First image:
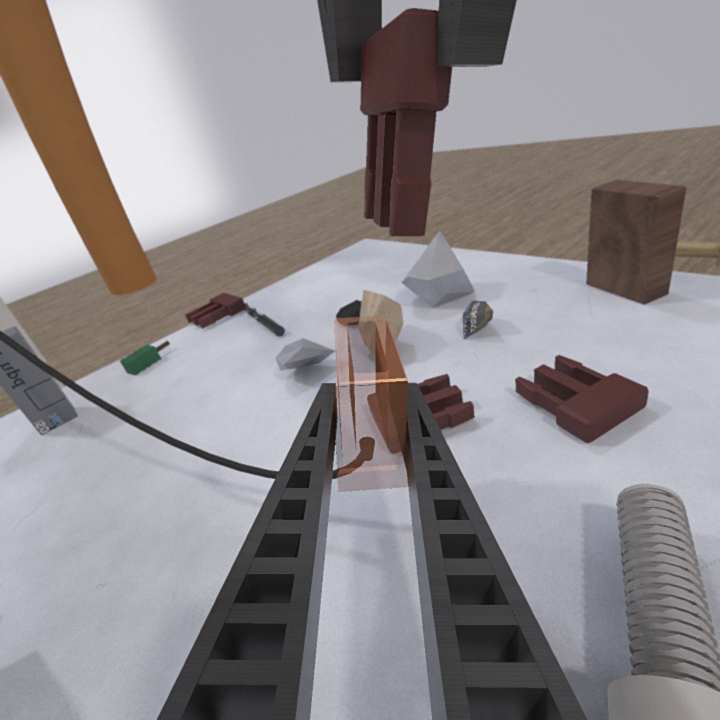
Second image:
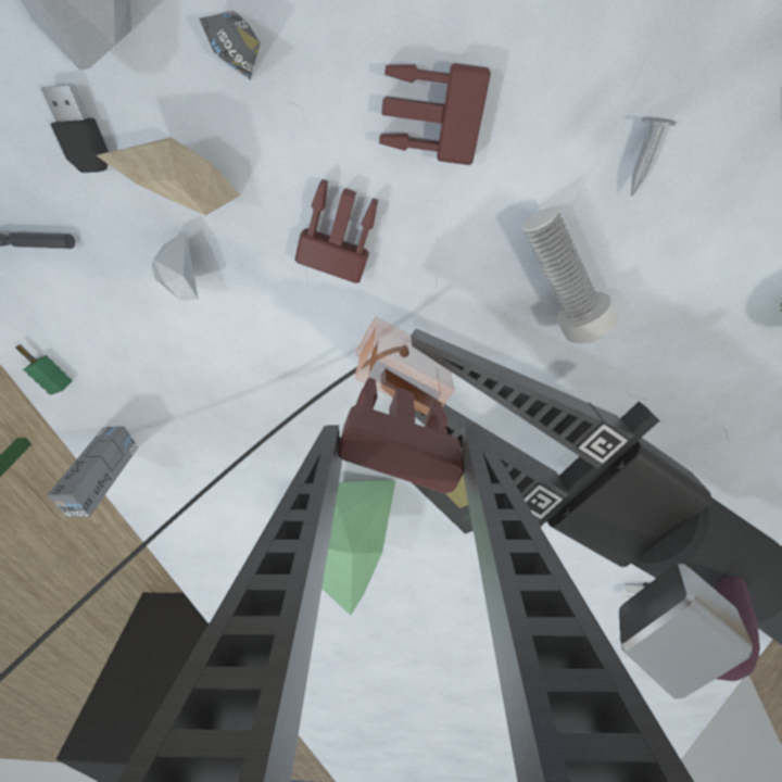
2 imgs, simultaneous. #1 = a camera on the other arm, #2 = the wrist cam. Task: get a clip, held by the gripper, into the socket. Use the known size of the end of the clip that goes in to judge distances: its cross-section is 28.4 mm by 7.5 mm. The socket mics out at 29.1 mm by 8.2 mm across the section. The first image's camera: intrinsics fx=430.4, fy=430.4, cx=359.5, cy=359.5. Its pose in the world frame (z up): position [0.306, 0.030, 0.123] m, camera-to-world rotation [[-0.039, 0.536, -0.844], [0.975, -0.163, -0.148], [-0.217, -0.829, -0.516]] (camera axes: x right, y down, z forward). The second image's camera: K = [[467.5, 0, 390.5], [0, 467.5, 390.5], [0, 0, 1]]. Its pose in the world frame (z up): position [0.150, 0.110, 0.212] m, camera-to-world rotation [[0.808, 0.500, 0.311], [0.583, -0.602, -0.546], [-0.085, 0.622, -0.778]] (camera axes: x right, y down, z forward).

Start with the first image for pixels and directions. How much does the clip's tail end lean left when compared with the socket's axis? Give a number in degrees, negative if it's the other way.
-3

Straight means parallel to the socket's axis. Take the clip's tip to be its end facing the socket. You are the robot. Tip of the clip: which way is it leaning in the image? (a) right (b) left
b

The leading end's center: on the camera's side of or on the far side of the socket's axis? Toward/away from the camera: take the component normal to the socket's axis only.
Far side

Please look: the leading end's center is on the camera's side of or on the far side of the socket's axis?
Far side

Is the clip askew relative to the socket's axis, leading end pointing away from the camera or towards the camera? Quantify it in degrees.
2° towards

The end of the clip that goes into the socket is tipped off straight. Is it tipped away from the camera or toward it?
toward

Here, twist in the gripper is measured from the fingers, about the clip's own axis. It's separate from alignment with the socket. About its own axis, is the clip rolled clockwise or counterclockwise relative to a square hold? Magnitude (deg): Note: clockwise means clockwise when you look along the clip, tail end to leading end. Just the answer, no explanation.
21° clockwise

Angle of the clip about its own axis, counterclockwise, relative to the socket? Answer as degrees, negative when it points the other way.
9
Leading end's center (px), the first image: (391, 225)
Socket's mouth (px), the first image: (365, 344)
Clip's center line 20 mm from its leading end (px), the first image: (397, 131)
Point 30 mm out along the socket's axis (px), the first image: (364, 225)
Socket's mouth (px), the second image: (405, 385)
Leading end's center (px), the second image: (401, 399)
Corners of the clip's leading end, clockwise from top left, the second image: (368, 376), (441, 402), (433, 421), (360, 396)
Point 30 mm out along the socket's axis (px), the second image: (406, 425)
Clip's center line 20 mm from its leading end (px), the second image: (401, 428)
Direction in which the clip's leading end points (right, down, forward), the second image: [0.02, -0.41, 0.91]
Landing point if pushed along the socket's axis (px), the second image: (400, 363)
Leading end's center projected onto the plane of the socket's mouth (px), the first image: (389, 333)

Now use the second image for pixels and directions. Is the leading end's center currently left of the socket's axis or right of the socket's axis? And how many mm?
1.5 mm left

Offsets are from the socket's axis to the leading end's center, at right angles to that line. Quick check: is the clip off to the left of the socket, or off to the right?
It's off to the left.
